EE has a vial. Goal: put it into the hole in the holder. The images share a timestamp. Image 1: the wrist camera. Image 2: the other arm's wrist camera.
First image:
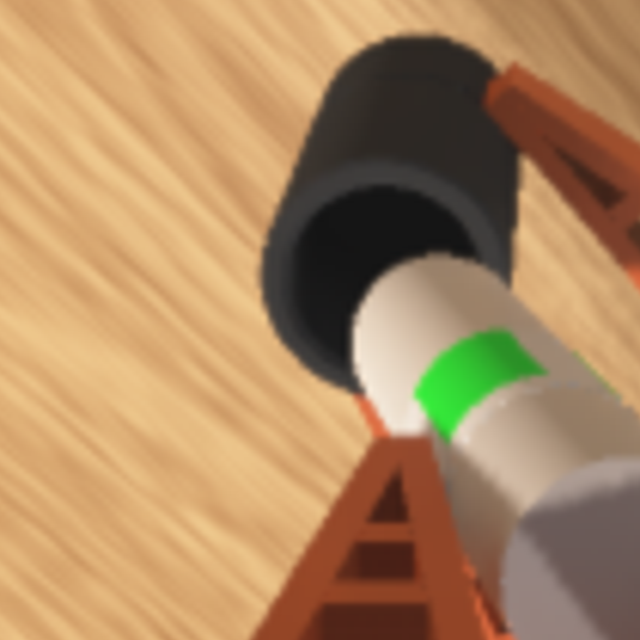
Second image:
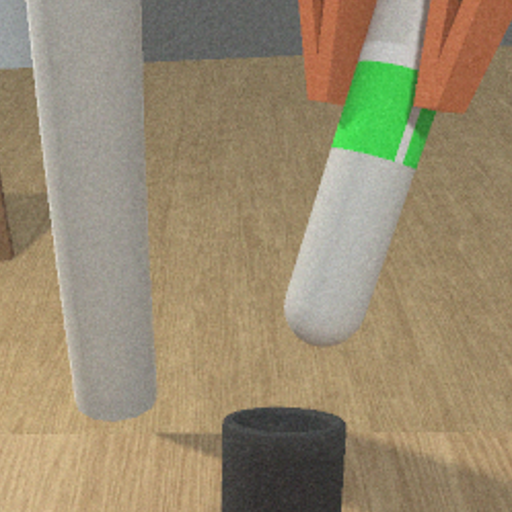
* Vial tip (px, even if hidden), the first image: (425, 325)
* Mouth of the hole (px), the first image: (384, 281)
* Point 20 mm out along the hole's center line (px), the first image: (361, 381)
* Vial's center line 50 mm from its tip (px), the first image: (610, 561)
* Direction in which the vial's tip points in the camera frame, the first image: [-0.10, -0.14, 0.98]
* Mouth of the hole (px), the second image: (284, 419)
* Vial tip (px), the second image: (312, 344)
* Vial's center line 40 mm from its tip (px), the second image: (408, 50)
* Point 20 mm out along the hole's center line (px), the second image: (289, 286)
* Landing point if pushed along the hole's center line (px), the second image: (308, 422)
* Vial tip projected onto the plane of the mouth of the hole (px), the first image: (435, 270)
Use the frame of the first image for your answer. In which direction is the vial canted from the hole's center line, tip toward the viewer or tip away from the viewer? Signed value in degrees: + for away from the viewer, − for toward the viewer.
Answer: 9
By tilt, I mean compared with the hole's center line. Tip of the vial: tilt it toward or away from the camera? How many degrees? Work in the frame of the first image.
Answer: Toward, 9°
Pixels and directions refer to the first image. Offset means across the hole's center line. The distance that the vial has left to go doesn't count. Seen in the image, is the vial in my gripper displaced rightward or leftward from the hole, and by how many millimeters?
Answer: Rightward, 3.5 mm
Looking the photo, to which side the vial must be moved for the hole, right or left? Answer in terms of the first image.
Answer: Left
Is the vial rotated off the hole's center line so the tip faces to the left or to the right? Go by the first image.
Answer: Left
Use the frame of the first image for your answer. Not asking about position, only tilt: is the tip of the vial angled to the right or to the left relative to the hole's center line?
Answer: Left
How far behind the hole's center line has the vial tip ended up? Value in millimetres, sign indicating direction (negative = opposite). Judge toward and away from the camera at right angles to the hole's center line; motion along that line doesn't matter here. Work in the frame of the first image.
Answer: -1.7
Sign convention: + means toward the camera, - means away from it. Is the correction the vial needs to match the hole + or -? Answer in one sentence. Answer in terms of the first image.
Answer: The correction is -.
